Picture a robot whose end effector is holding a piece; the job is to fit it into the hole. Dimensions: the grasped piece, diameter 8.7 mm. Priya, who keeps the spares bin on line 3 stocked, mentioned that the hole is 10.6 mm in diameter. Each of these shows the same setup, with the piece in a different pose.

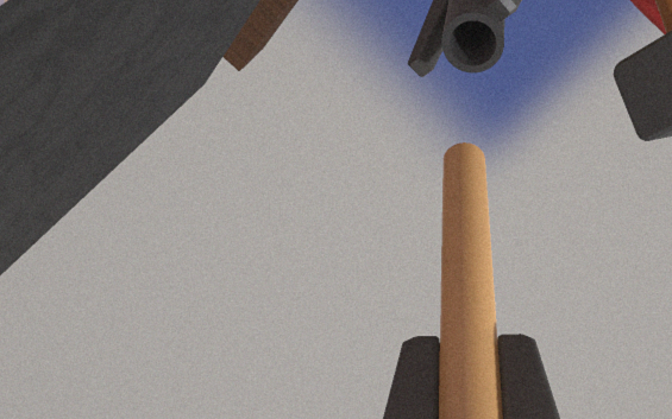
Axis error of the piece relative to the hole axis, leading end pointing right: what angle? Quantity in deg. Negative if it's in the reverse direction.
-4
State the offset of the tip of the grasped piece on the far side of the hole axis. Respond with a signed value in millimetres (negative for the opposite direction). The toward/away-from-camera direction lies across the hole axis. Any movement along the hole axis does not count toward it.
+12.7
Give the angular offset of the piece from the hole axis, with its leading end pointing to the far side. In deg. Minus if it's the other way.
0

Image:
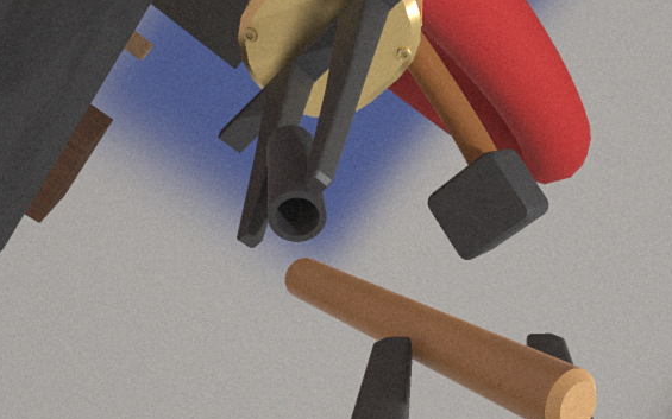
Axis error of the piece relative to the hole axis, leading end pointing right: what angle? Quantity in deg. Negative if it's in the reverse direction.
-23
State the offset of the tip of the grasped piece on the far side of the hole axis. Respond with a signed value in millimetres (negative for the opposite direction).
-0.6
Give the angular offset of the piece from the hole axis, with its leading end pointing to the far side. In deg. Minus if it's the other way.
+18

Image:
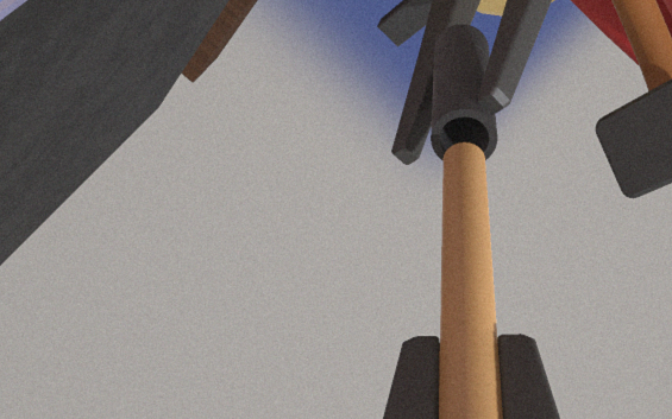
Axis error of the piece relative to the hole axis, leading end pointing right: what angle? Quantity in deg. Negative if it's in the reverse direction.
0
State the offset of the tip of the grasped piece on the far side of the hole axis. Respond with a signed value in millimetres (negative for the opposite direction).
+1.8
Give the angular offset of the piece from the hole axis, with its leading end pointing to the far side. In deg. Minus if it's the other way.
0

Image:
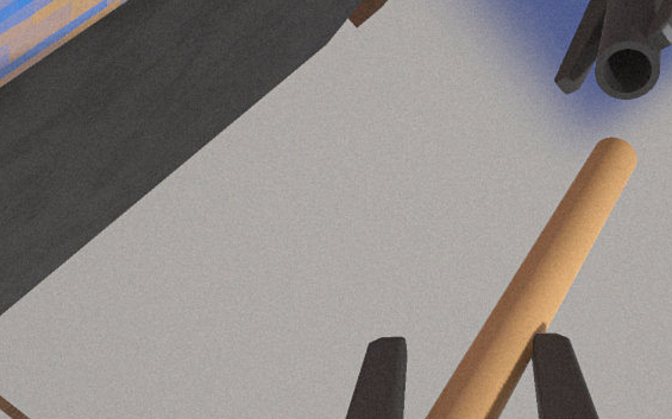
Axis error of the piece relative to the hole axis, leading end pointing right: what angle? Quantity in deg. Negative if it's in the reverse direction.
+14
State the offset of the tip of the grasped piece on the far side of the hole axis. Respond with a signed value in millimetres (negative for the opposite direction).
+2.8
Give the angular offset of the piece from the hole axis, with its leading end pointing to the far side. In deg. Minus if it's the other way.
-2

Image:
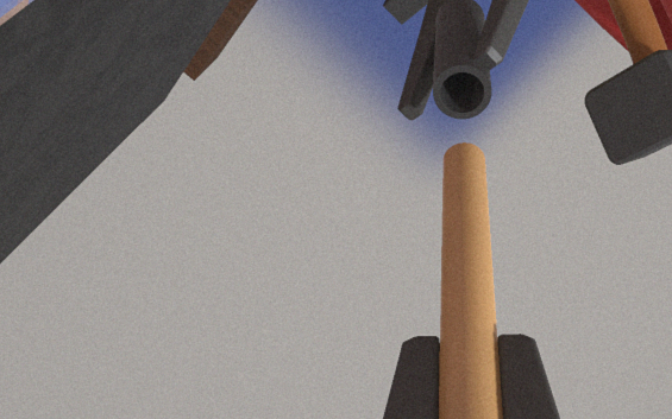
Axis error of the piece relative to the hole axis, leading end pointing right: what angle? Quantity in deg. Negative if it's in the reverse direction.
0
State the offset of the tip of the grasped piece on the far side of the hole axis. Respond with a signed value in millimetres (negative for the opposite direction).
0.0
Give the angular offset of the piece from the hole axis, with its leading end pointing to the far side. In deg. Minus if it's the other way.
0

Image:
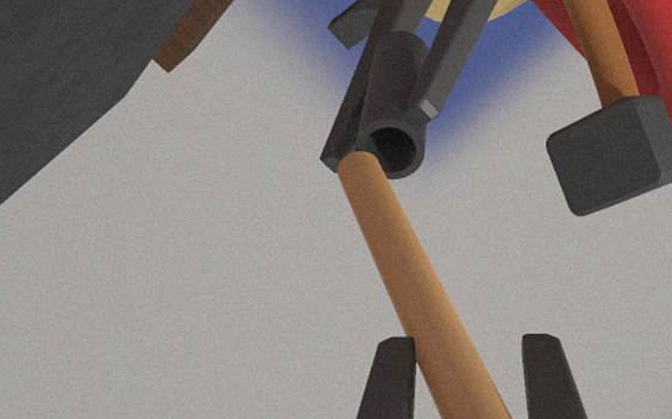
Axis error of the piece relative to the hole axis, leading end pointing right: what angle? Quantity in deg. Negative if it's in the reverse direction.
-19
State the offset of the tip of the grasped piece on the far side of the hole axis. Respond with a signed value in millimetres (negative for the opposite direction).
+4.5

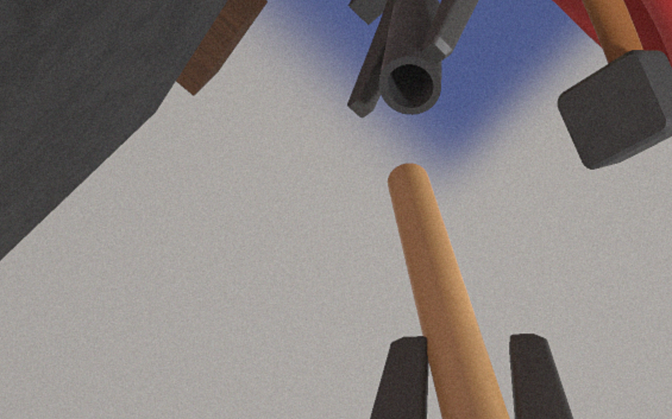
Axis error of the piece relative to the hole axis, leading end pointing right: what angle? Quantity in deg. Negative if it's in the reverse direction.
-10
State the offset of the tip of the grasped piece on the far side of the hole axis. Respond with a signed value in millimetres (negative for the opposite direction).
+10.3
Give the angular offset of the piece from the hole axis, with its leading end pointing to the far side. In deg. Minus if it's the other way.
+5
